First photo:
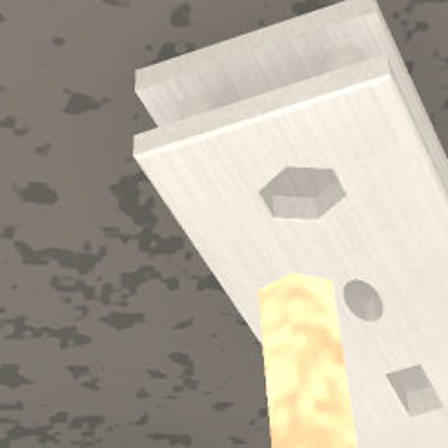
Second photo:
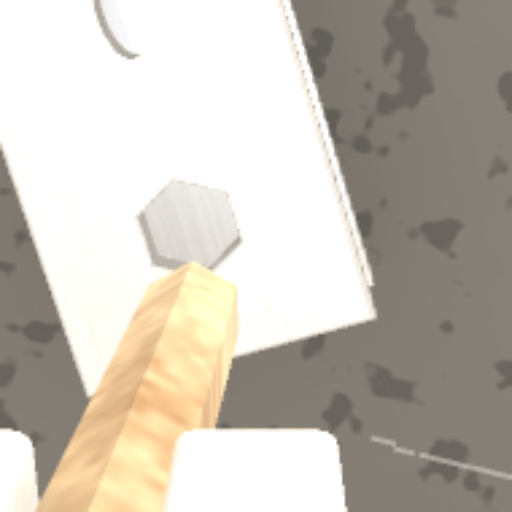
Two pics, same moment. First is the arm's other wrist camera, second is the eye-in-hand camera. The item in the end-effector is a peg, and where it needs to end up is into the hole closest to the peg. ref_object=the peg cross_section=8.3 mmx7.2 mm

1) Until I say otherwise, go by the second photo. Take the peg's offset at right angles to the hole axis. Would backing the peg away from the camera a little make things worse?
Yes
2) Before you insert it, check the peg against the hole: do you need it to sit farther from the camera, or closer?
Closer
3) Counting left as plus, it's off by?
-2.6 mm
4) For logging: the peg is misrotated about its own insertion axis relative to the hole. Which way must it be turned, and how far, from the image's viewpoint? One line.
counterclockwise 16 degrees
